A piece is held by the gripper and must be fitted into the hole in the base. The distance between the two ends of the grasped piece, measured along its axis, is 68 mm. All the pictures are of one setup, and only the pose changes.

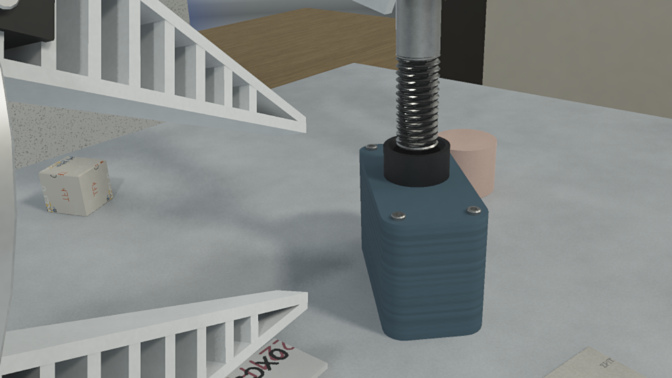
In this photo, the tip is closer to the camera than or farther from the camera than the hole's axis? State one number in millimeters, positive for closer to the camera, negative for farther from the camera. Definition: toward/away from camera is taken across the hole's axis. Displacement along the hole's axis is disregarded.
0
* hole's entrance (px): (416, 144)

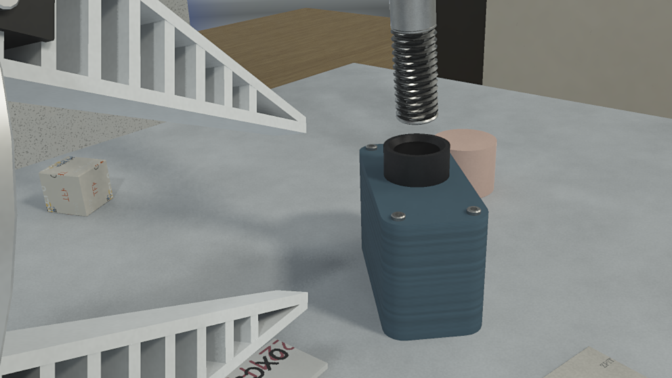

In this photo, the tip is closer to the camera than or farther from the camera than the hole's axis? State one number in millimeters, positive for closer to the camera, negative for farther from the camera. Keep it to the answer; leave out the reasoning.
0
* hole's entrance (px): (416, 144)

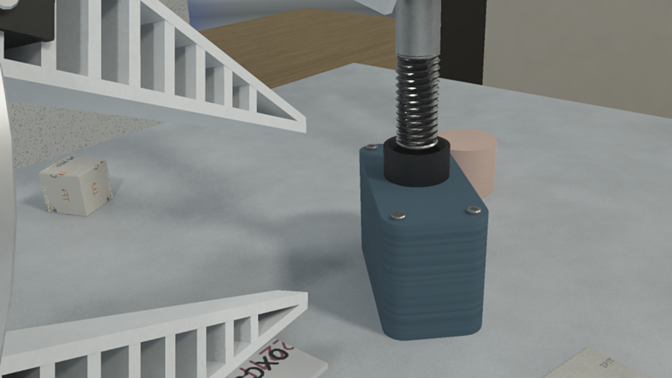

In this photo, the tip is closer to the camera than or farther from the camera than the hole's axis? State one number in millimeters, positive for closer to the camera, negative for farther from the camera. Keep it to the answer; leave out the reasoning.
0
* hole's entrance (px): (416, 144)

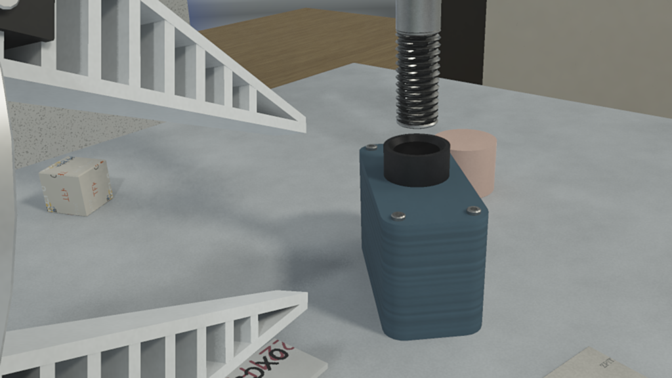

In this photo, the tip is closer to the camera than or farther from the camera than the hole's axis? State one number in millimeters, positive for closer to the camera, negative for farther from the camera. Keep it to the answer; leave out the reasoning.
0
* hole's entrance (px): (416, 144)

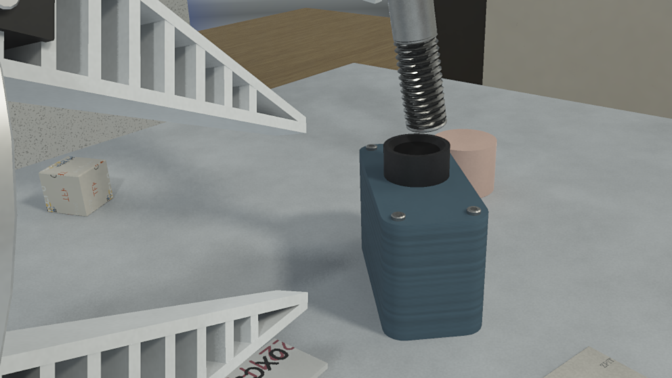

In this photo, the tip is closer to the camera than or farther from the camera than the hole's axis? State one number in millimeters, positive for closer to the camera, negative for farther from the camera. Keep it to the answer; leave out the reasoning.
-4
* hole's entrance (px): (416, 144)

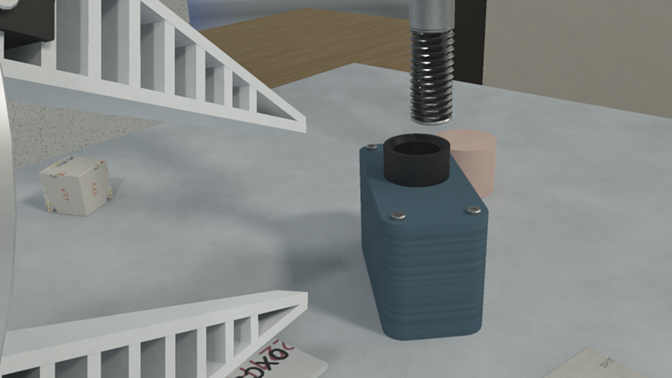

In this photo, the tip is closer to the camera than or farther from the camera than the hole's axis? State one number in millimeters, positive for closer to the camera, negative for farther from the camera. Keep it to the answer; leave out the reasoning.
-2
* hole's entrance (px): (416, 144)

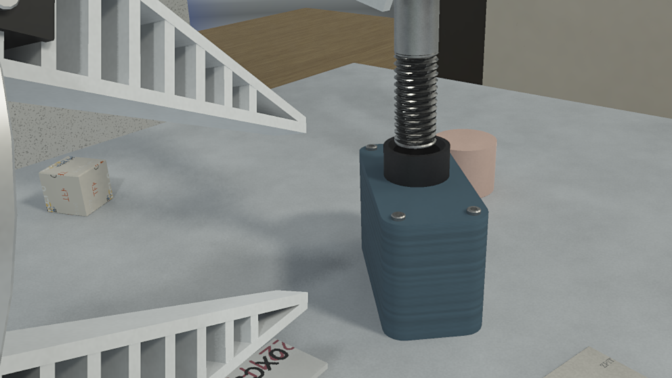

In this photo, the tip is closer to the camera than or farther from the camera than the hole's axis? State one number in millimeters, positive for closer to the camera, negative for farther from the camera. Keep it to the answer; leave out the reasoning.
0
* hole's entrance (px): (416, 144)

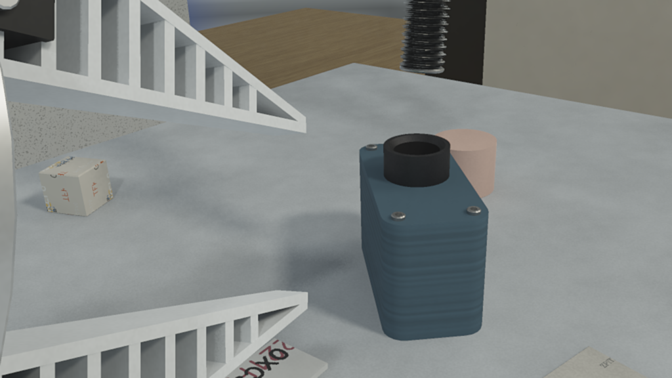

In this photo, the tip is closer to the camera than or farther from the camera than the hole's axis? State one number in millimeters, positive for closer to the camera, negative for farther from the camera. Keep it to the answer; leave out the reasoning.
+7
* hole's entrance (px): (416, 144)
